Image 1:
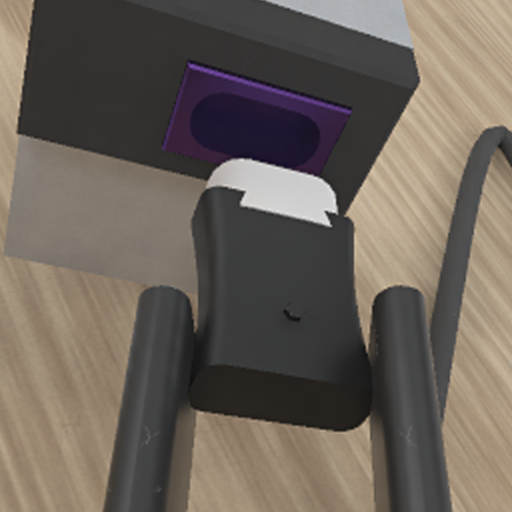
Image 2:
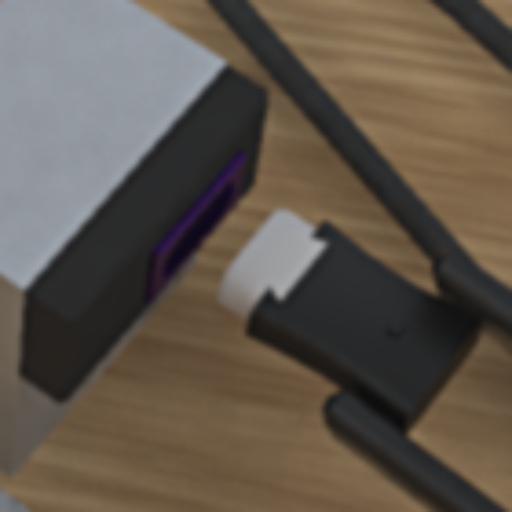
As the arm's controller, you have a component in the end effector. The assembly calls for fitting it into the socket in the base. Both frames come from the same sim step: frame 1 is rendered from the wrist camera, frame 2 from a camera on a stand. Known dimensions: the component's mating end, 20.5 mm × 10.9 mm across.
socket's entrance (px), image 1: (255, 132)
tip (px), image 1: (271, 192)
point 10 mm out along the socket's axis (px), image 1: (256, 174)
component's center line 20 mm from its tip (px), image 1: (277, 289)
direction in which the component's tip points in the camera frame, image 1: [-0.06, -0.78, 0.62]
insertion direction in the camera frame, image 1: [-0.05, -0.78, 0.62]
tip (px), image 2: (249, 253)
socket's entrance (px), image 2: (198, 230)
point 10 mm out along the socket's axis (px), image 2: (247, 262)
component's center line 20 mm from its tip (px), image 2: (348, 317)
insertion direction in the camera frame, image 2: [-0.76, -0.50, 0.41]
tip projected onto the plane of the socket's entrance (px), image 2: (209, 227)
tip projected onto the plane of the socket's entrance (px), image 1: (269, 157)
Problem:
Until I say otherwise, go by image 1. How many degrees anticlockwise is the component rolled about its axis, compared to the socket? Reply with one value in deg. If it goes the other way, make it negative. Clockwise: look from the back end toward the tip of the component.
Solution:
0
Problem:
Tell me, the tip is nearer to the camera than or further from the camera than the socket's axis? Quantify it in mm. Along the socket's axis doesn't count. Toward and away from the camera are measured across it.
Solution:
further, 5 mm
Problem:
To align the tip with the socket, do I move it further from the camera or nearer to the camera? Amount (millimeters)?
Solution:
nearer, 5 mm
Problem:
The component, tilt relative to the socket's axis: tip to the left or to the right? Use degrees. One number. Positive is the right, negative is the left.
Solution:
-1
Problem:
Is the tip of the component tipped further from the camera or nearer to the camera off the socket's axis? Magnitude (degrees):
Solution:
0 degrees
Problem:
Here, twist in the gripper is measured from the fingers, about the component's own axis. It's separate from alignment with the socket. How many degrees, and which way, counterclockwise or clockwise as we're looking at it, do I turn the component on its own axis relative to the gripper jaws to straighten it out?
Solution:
21 degrees counterclockwise
